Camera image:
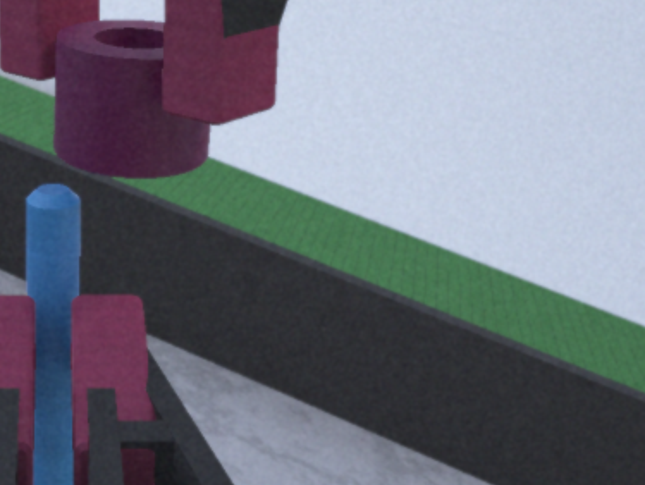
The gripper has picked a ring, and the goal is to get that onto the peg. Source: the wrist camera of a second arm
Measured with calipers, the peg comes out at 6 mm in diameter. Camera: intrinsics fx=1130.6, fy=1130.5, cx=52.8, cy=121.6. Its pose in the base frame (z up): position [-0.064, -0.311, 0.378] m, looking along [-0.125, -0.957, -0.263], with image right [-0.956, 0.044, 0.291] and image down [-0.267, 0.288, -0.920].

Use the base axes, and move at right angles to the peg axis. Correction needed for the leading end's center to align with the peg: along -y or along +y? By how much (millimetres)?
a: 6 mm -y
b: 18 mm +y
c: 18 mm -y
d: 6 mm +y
d

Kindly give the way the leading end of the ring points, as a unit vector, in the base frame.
[-0.27, -0.03, -0.96]

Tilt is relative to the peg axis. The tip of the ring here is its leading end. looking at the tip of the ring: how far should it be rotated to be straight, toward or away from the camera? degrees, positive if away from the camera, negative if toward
-2°

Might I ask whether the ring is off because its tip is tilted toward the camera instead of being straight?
No

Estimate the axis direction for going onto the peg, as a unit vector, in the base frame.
[-0.29, 0.00, -0.96]

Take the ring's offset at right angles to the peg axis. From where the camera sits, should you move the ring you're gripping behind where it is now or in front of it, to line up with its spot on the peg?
In front

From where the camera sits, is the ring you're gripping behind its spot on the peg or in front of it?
Behind

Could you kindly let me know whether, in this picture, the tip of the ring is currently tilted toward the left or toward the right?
The tip is tilted toward the left.

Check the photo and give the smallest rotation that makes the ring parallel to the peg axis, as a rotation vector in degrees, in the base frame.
[2, 2, -1]

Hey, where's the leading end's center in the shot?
[130, 151]

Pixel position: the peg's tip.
[53, 189]

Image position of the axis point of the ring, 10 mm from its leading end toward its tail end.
[134, 69]

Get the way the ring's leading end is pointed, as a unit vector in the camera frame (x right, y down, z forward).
[-0.03, 0.95, 0.32]

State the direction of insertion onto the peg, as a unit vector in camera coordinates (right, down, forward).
[0.00, 0.96, 0.29]

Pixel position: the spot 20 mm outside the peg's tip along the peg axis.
[52, 13]

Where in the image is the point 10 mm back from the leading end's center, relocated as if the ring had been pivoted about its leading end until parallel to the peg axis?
[132, 68]
